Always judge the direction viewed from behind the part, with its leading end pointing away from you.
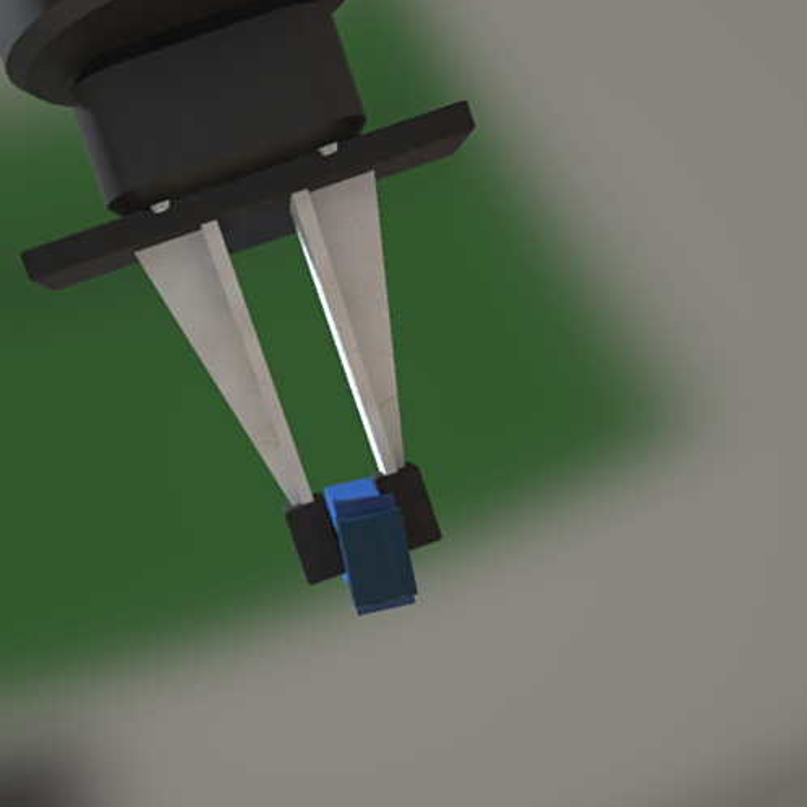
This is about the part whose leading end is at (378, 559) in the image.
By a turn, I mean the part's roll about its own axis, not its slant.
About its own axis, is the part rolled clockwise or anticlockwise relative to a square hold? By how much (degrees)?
anticlockwise, 7.0 degrees
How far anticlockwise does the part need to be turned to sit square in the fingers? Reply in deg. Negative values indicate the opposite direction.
-7.0
